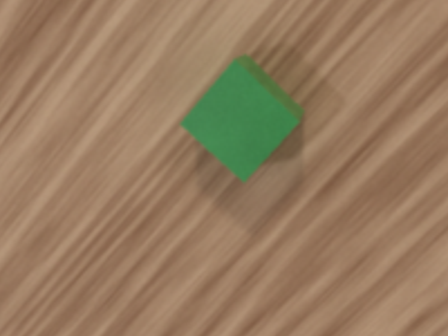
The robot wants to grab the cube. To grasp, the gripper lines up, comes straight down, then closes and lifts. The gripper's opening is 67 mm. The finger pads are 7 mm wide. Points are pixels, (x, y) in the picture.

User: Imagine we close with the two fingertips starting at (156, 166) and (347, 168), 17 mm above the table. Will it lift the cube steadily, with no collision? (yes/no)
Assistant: no
